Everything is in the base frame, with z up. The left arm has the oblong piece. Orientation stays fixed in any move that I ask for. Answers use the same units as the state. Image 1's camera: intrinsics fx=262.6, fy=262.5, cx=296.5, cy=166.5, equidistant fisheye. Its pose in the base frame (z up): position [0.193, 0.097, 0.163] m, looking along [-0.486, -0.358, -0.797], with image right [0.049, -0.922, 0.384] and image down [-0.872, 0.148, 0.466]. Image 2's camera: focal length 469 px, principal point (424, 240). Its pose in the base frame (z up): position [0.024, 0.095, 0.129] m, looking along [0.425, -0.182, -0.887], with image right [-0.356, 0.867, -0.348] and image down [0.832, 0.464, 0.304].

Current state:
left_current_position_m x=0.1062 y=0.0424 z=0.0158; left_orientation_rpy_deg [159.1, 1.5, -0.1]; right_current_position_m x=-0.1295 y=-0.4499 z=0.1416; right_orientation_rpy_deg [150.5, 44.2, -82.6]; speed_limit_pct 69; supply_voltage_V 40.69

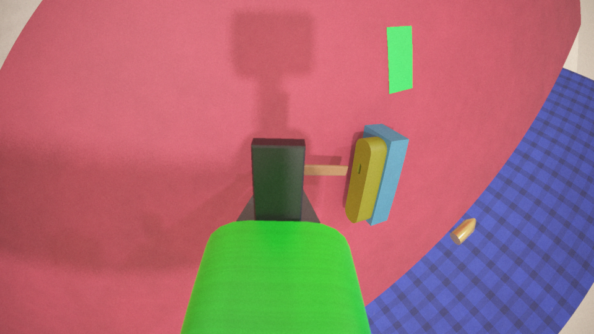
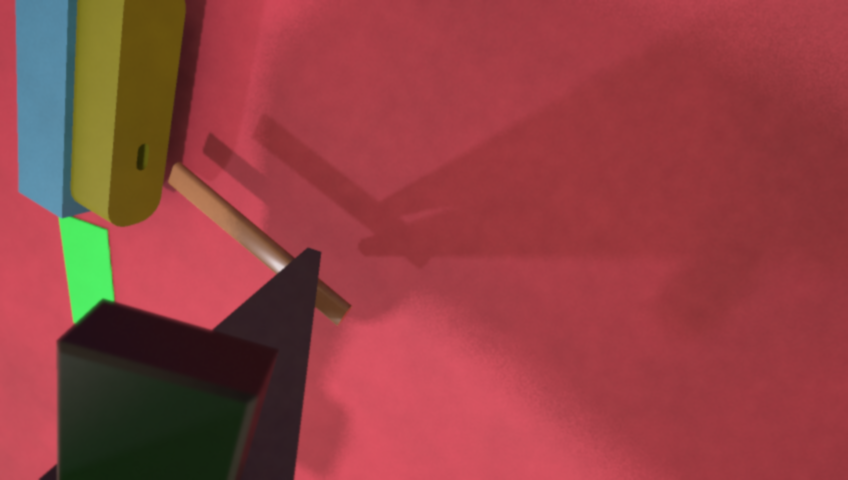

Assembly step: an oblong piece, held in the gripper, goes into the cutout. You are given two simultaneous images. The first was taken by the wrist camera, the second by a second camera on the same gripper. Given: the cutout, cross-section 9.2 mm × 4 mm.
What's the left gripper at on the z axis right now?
0.0158
